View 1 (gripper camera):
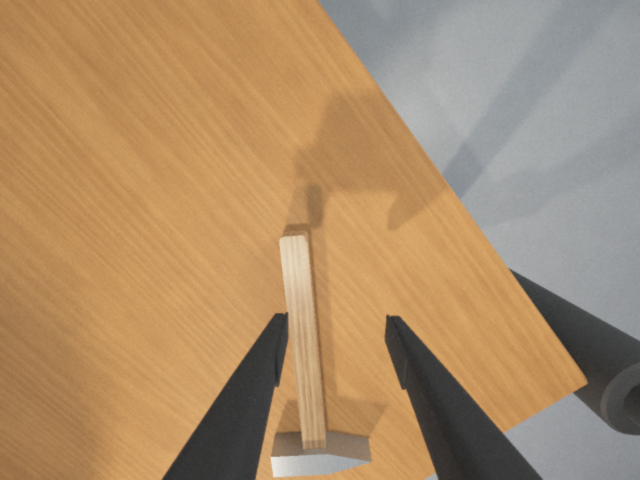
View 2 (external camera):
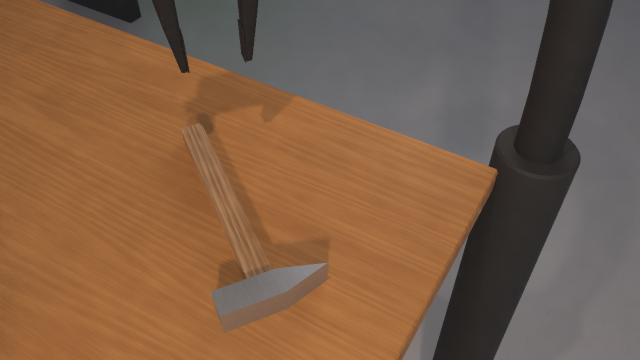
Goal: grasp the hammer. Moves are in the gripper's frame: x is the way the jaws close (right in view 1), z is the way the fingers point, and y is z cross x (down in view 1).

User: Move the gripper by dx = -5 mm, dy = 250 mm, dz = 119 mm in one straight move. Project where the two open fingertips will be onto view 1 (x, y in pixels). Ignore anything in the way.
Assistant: [297, 465] and [344, 466]

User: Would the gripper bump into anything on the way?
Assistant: Yes

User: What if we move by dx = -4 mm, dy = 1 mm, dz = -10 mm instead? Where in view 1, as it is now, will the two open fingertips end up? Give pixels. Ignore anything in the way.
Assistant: [279, 336] and [382, 338]

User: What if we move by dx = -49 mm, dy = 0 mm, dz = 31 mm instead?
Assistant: [221, 299] and [303, 301]

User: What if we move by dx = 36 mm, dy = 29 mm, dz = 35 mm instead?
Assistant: [345, 337] and [423, 338]

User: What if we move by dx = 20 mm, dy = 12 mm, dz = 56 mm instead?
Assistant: [323, 302] and [395, 303]

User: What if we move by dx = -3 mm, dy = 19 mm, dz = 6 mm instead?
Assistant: [284, 347] and [375, 349]

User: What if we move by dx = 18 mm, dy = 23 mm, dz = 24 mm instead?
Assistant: [319, 337] and [401, 339]

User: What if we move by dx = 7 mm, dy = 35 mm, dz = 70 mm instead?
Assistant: [306, 319] and [373, 320]

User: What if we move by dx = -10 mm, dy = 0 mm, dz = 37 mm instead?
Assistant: [280, 297] and [360, 298]
